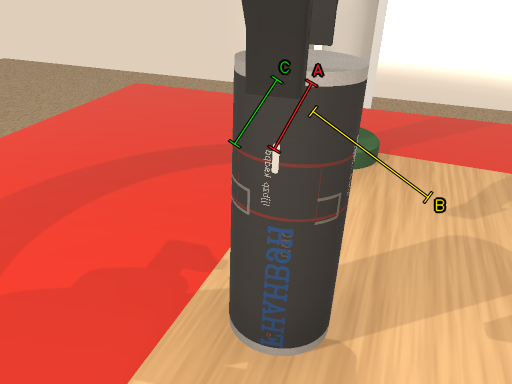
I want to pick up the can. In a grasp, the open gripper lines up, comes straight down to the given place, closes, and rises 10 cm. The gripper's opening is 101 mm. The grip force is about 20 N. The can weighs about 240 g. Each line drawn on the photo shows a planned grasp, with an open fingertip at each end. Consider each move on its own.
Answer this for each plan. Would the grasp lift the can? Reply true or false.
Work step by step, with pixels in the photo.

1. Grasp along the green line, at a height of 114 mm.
Open fingertips: (234, 144) and (277, 79)
Way in: clear.
The fingers overlap it by 20 mm from their tips.
Width at the pads: 49 mm
Once gripped, the pads press on it about 15° from head-on.
Weight: about 240 g
Center of mass: (288, 206), 16 mm horizontally from the middle of where it's gripped
The pads can hold that.
Answer: true

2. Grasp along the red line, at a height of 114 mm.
Open fingertips: (274, 149) and (311, 83)
Way in: clear.
The fingers overlap it by 20 mm from their tips.
Width at the pads: 52 mm
Once gripped, the pads press on it head-on.
Weight: about 240 g
Center of mass: (288, 206), 1 mm horizontally from the middle of where it's gripped
The pads can hold that.
Answer: true
